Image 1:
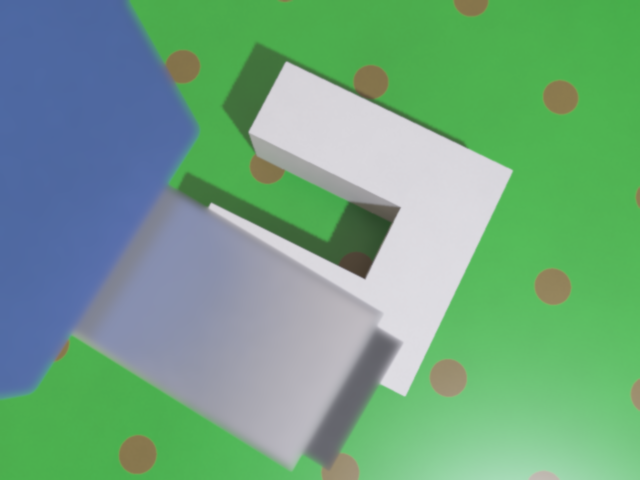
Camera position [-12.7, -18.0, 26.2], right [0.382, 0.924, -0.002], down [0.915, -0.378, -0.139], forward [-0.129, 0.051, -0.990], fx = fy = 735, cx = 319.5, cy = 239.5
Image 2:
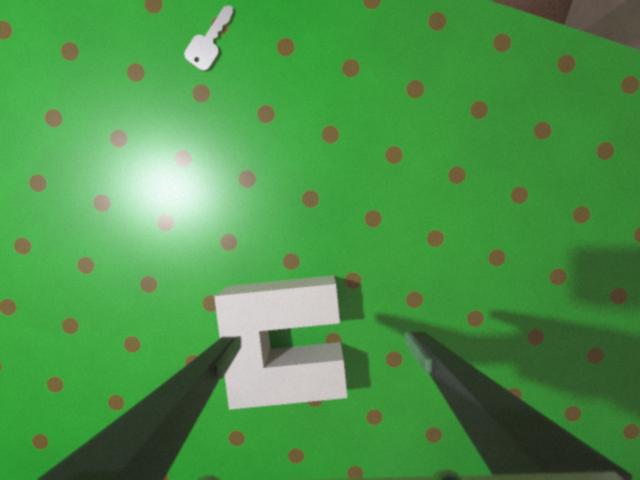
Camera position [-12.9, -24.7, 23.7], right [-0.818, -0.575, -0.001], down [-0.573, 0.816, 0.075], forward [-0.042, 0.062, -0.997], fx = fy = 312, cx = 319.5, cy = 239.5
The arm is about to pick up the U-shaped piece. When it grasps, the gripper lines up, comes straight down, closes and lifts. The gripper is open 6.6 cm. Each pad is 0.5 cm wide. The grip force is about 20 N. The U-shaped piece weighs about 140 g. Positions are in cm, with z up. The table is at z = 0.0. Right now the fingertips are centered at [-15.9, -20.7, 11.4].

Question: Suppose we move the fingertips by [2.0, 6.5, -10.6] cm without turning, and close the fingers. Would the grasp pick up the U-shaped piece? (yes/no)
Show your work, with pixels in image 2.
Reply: Open fingertips: [206, 339] and [293, 337]
Their height above the table: 0.8 cm
Way in: clear.
The fingers overlap it by 2.2 cm from their tips.
Width at the pads: 2.6 cm
Once gripped, the pads press on it about 5° from head-on.
Weight: about 140 g
Center of mass: [279, 339], 2.6 cm horizontally from the middle of where it's gripped
The pads can hold that.
Answer: yes
